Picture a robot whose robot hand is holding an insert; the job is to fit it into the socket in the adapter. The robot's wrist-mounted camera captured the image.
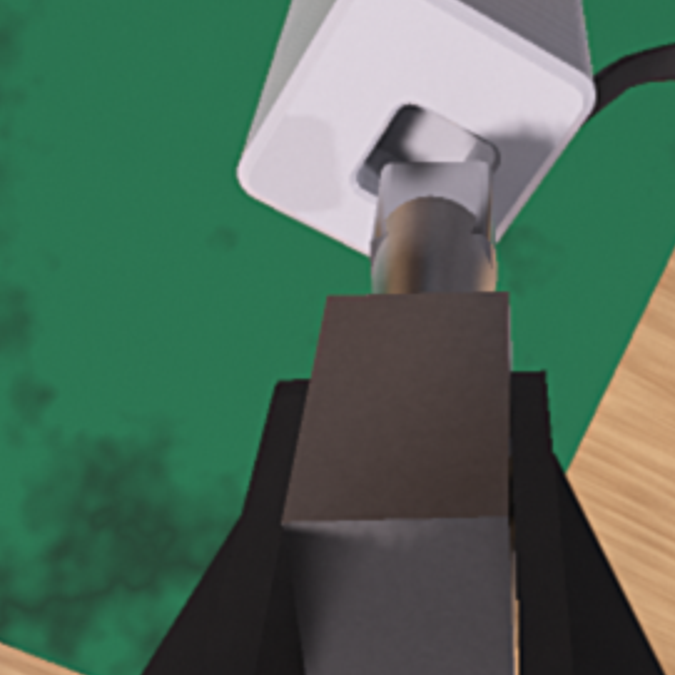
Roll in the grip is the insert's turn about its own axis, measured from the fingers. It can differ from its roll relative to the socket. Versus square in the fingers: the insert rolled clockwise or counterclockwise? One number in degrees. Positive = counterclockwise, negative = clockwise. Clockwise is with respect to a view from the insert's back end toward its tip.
0

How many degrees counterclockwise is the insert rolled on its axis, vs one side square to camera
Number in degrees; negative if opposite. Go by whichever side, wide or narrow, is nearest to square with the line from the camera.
7

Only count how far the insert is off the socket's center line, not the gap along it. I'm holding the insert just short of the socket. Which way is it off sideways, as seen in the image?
Right.

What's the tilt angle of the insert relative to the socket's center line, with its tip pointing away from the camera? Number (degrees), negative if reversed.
-1

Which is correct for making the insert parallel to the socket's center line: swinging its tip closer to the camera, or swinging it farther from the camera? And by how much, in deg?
farther, 1 degree

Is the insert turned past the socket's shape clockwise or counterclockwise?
counterclockwise
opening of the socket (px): (425, 169)
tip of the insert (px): (439, 207)
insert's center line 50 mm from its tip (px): (411, 532)
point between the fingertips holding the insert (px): (419, 413)
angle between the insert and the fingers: 1 degree
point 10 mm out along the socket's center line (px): (421, 214)
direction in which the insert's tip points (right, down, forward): [-0.03, -0.52, 0.85]
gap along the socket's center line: 0.0084 m
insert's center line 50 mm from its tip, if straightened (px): (420, 525)
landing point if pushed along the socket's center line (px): (442, 171)
